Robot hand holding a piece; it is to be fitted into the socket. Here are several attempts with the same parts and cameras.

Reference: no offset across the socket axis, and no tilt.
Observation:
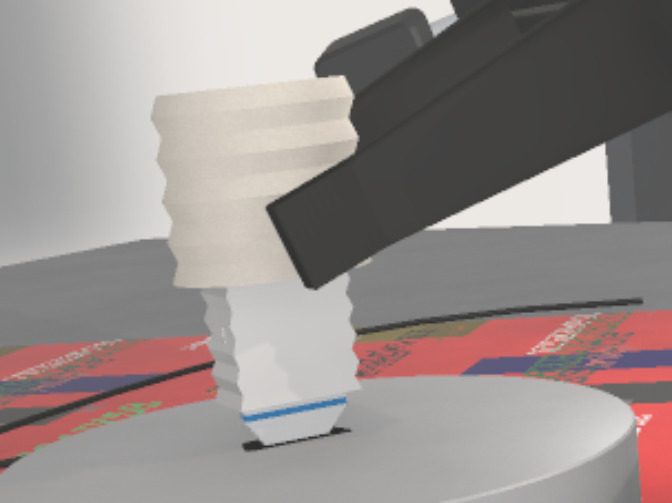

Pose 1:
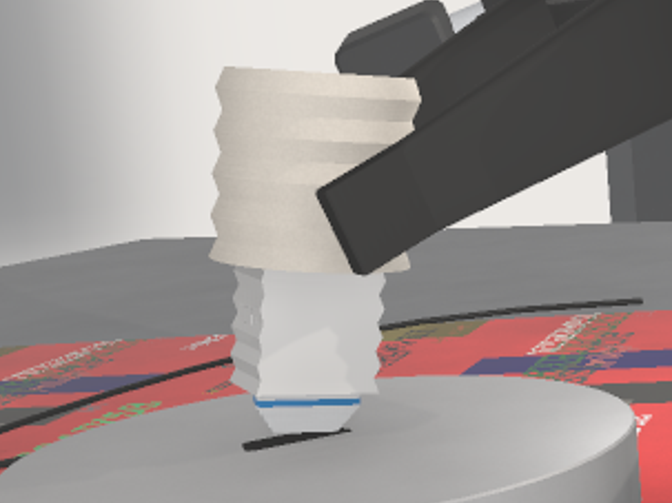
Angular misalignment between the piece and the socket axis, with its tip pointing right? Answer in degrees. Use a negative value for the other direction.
-10
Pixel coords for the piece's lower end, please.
(301, 429)

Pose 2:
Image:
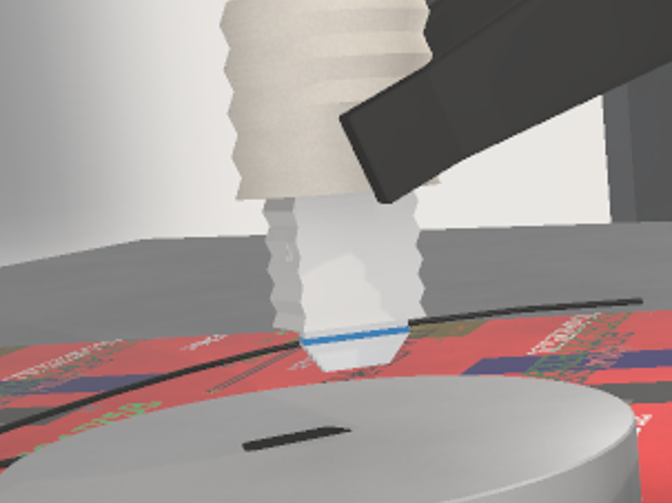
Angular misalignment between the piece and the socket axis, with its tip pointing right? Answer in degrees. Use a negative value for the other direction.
-2
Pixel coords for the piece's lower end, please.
(352, 366)

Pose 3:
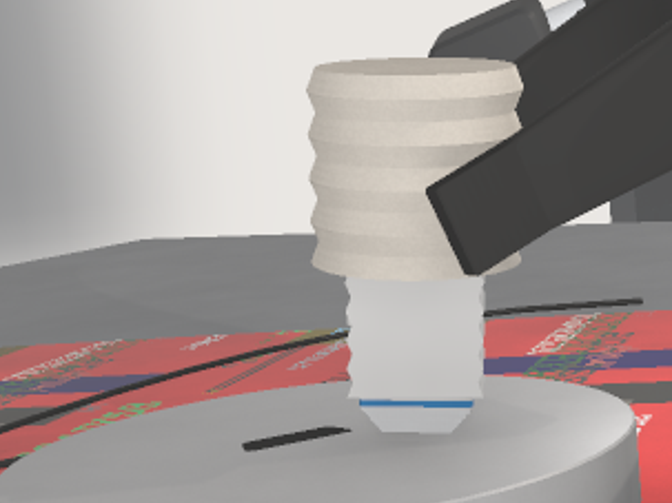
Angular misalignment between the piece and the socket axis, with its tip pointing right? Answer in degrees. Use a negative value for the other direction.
-5
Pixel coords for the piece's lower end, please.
(417, 428)

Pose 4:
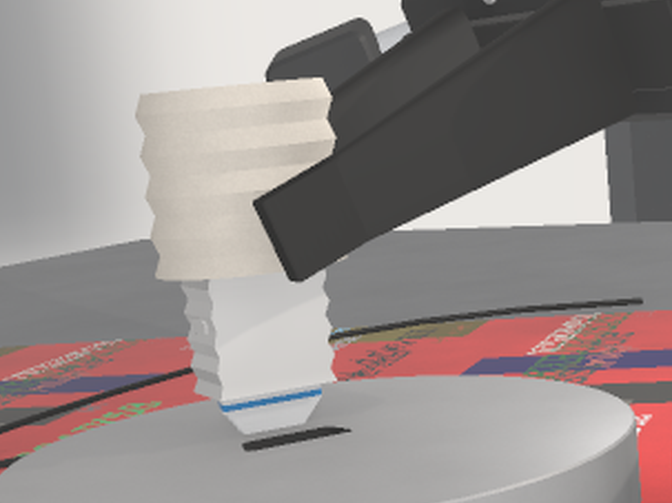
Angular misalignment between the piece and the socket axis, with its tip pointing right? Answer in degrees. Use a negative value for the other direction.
-1
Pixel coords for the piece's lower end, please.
(269, 427)

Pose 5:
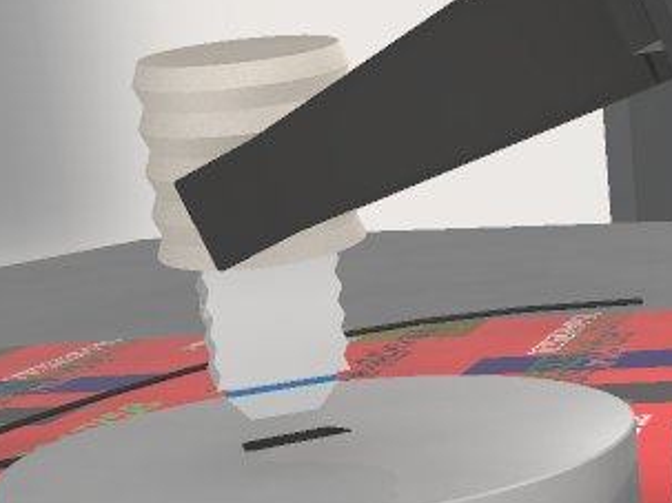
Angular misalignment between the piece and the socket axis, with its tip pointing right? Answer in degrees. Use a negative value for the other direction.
0
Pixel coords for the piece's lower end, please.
(283, 410)

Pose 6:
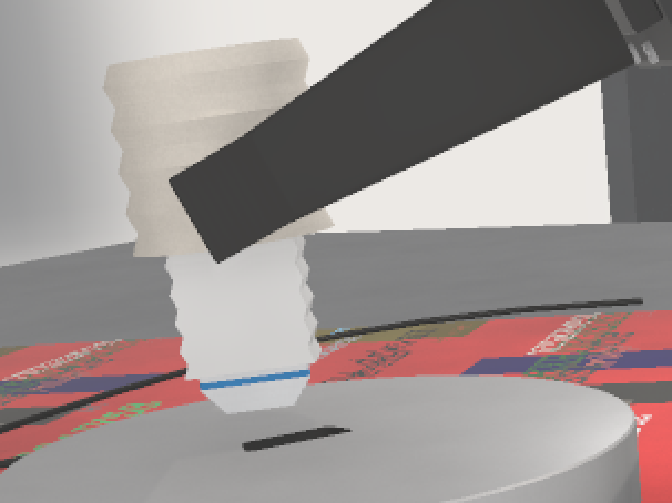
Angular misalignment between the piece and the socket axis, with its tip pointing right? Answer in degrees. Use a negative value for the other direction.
2
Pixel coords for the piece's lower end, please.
(261, 407)

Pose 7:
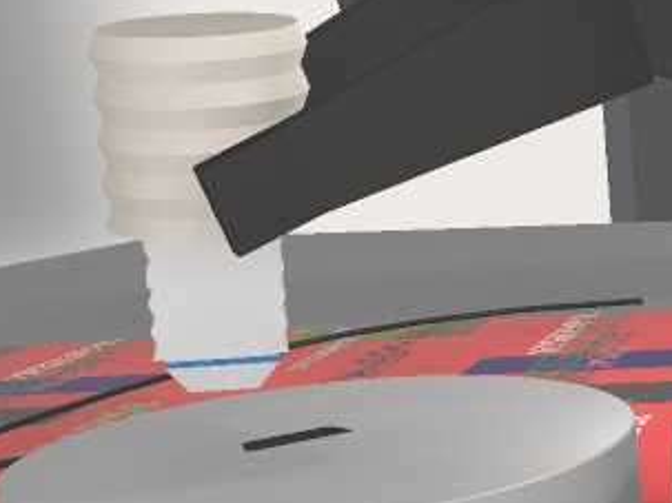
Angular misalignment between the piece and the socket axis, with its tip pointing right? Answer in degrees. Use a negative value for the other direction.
-3
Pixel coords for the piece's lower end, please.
(224, 385)
